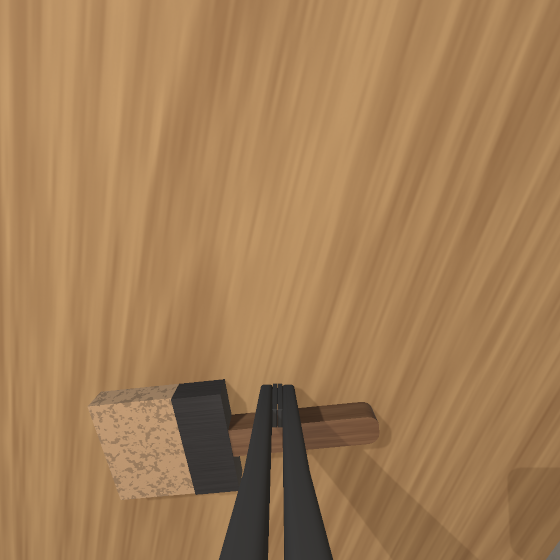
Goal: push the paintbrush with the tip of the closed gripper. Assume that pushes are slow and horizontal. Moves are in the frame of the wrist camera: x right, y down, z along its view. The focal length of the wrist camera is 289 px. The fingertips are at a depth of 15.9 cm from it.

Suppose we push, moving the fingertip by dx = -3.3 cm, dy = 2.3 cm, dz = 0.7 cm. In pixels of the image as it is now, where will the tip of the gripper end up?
(219, 427)

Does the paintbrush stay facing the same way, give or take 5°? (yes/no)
yes
